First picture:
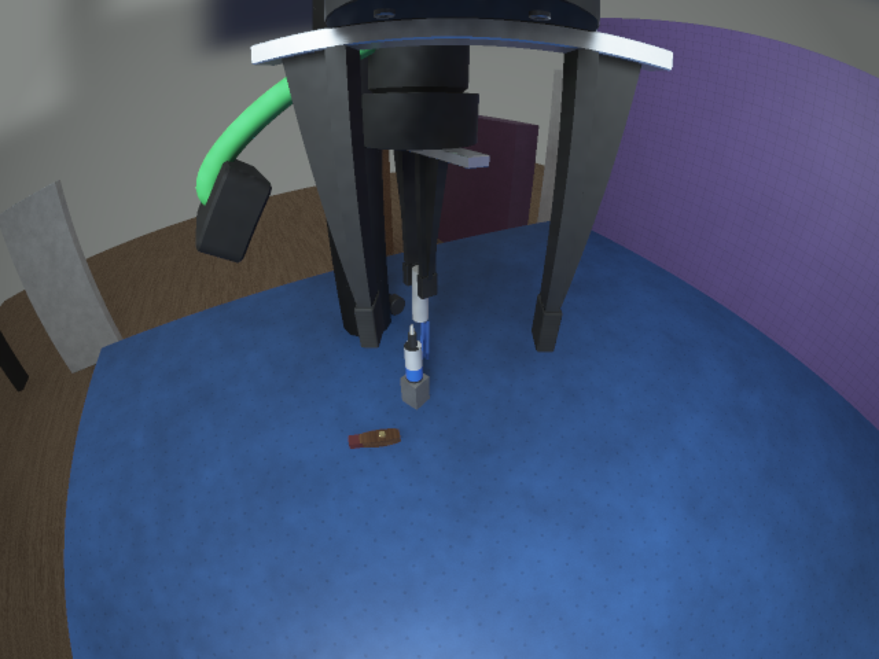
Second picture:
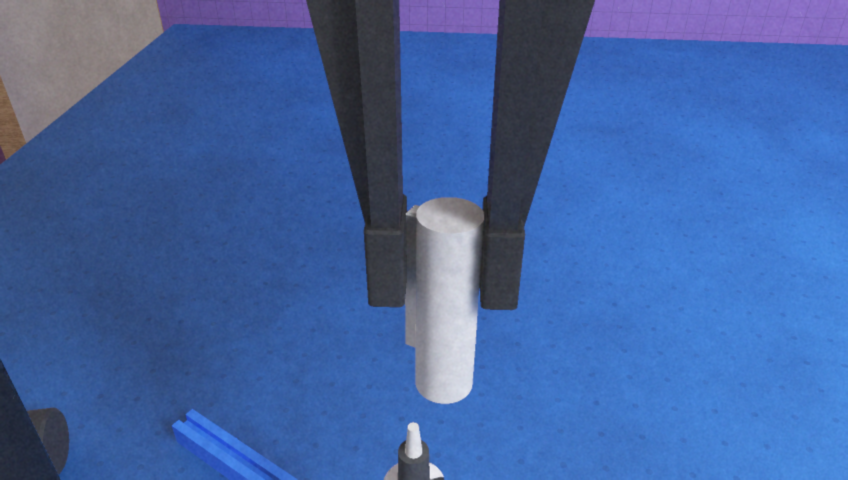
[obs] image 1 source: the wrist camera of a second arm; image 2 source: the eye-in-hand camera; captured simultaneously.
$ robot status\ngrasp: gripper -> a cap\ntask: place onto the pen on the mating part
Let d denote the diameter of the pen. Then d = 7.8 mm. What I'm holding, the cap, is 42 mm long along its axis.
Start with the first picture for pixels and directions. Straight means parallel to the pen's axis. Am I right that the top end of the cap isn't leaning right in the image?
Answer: No
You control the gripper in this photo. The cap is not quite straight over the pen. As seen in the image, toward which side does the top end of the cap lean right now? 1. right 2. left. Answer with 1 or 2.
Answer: 1
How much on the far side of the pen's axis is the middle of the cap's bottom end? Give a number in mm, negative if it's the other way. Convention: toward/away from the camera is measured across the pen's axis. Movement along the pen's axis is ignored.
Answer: -4
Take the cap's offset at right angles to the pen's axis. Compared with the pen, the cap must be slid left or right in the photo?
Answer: Left
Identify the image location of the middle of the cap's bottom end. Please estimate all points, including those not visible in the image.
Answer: (420, 318)
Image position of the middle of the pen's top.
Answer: (411, 325)
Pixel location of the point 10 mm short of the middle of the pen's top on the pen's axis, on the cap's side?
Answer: (411, 315)
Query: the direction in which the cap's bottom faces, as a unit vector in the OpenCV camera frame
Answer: [-0.05, 0.81, 0.59]
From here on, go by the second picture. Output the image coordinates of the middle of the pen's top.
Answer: (413, 426)
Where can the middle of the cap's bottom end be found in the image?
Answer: (443, 382)
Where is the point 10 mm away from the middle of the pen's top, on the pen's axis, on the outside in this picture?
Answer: (412, 395)
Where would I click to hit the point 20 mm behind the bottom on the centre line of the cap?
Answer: (446, 311)
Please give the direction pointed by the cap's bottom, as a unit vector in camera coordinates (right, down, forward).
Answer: [-0.01, 0.83, 0.56]
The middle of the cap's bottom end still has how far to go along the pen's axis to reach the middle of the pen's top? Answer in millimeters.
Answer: 9 mm
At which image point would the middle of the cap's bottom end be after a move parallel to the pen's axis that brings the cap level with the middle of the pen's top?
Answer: (443, 412)
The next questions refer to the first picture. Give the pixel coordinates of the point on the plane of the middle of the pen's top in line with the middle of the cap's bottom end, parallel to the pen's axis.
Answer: (420, 327)
